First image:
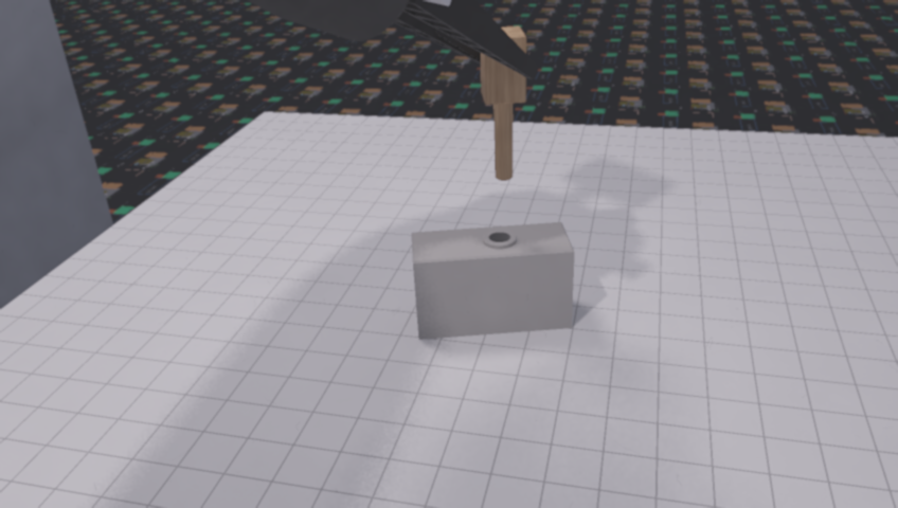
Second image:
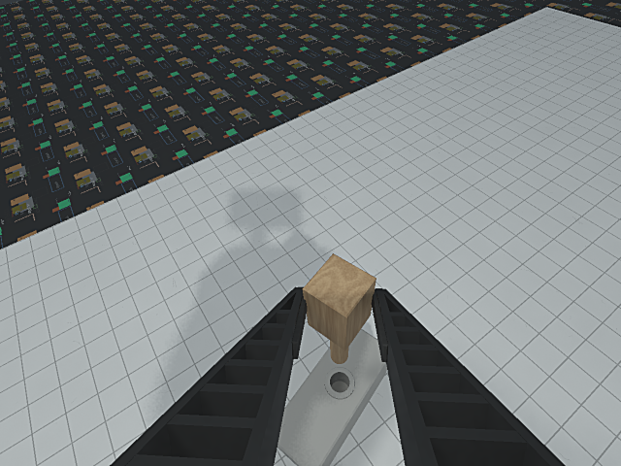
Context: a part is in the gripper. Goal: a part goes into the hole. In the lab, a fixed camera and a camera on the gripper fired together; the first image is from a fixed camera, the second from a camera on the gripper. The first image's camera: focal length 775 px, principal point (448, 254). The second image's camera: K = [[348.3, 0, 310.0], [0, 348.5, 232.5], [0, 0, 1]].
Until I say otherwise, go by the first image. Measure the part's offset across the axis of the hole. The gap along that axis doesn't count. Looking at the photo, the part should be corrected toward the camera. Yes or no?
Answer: Yes

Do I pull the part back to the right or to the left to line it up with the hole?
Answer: left

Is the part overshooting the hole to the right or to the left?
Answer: right

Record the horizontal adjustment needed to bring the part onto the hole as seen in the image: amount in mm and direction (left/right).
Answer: 2.6 mm left
